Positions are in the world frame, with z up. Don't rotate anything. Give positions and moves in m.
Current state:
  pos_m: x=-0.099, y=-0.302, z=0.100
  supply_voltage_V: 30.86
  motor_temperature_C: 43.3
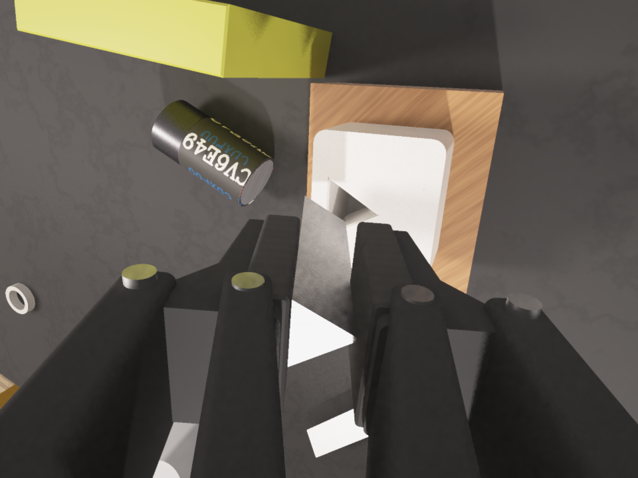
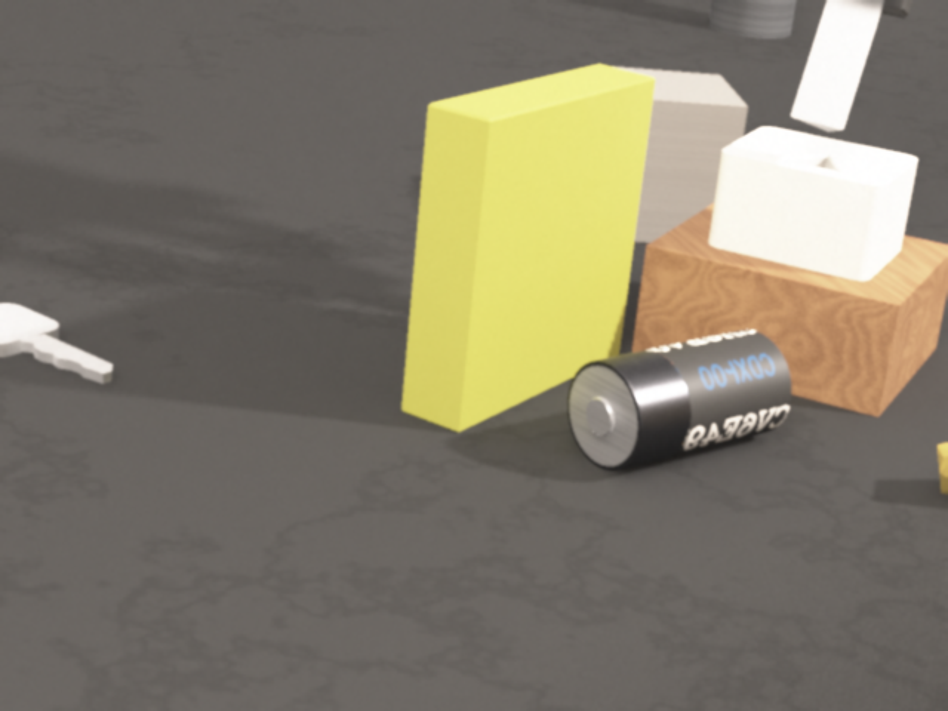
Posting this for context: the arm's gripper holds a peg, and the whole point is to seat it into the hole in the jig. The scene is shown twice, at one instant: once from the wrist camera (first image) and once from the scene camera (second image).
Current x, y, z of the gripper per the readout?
x=-0.099, y=-0.302, z=0.100
